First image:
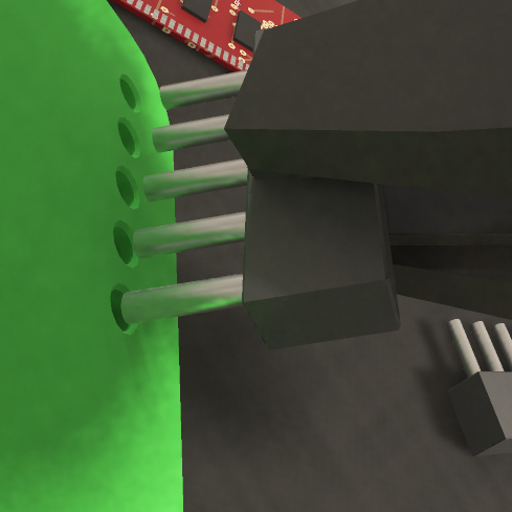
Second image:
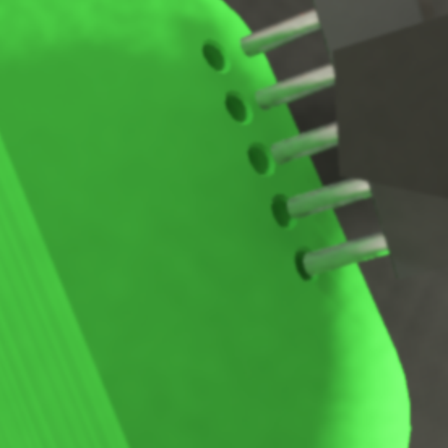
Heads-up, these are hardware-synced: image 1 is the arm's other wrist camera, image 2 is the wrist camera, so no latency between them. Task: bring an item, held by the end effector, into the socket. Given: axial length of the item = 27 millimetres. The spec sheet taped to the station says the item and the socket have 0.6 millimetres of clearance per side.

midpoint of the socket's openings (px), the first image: (128, 187)
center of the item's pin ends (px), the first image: (148, 188)
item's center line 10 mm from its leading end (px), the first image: (232, 174)
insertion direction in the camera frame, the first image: [-0.94, 0.32, 0.10]
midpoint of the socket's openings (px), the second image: (261, 159)
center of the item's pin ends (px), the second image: (277, 154)
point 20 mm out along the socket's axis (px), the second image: (379, 100)
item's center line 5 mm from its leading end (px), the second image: (308, 143)
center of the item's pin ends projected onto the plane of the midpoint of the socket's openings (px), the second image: (266, 159)
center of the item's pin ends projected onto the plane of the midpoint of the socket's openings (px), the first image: (133, 194)
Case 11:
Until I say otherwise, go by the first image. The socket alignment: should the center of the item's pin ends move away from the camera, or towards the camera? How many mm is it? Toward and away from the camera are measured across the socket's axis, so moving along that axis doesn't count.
towards, 0.6 mm
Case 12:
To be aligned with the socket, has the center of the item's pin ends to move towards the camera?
yes
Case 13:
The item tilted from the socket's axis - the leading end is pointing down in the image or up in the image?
up
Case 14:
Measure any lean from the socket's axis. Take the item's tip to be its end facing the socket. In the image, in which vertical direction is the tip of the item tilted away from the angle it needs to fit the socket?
Up
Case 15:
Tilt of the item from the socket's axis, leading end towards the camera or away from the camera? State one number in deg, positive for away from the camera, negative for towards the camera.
0
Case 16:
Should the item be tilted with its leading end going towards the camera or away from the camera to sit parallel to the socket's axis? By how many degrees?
0°
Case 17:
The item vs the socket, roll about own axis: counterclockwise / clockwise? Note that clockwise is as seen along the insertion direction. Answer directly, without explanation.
clockwise
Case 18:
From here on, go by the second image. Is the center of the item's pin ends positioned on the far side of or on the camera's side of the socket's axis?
far side
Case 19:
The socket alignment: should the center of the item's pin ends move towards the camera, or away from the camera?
towards
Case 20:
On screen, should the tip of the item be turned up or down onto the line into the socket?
down
